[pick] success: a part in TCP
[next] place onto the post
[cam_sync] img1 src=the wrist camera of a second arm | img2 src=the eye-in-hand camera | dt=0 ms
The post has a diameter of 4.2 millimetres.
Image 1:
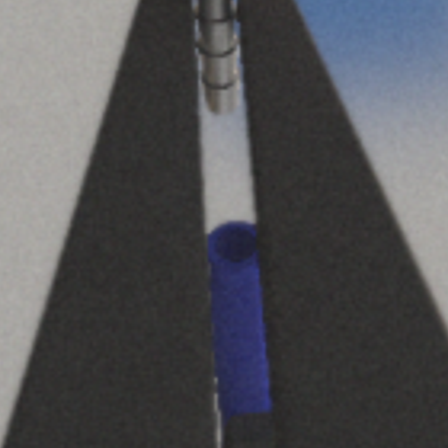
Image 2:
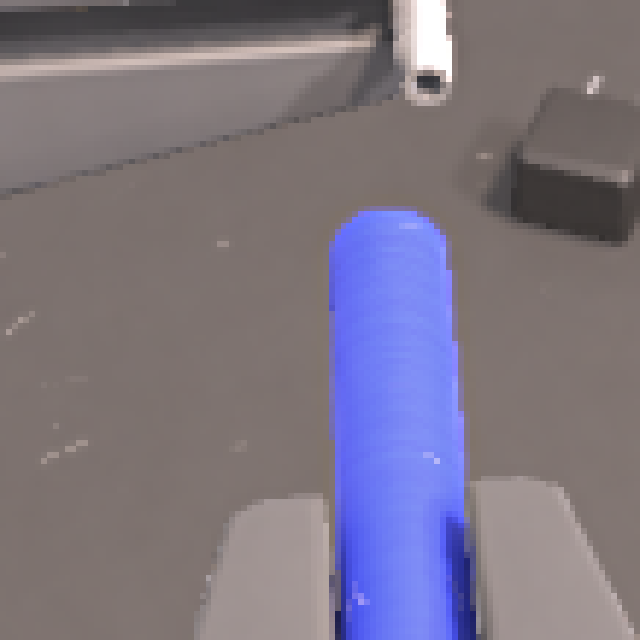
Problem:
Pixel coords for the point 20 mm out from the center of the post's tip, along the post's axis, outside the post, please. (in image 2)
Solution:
[449, 263]
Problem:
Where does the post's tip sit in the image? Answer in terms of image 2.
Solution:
[427, 86]
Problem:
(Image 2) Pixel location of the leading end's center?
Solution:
[387, 255]
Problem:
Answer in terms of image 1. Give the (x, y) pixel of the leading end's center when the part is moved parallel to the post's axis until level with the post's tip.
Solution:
[228, 131]
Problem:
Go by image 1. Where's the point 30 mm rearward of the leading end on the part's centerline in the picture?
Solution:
[246, 396]
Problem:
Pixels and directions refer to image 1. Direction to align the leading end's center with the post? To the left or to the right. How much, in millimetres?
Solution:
left, 0.4 mm
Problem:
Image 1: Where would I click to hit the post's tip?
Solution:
[222, 103]
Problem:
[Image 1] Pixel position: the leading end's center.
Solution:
[236, 244]
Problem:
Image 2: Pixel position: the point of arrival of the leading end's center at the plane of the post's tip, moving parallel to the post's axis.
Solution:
[371, 85]
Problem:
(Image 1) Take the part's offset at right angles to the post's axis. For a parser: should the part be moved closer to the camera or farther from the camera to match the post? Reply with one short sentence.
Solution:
It should be moved farther from the camera.
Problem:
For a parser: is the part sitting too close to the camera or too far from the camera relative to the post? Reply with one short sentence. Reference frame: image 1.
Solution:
It is too close to the camera.
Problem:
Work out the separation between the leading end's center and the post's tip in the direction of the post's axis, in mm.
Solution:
19.1 mm
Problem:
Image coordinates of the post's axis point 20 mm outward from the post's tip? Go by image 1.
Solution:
[230, 221]
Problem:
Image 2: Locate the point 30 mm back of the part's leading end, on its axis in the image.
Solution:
[405, 596]
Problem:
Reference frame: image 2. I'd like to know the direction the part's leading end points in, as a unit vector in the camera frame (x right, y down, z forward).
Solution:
[-0.09, -0.62, 0.78]
